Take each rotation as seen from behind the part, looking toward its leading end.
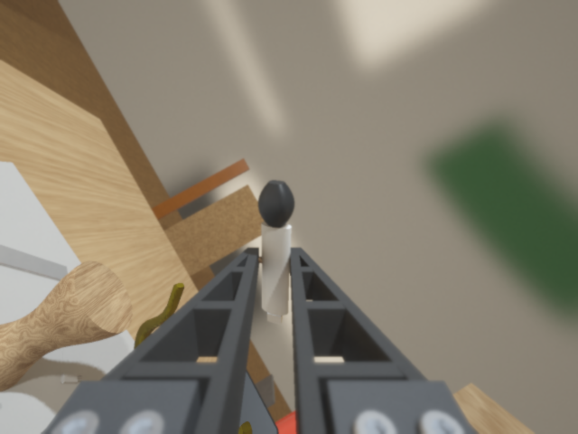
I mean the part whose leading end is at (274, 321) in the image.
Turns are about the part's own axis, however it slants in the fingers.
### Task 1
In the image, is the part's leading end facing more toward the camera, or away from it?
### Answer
Away
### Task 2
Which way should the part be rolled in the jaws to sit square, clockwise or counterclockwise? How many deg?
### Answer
20° counterclockwise
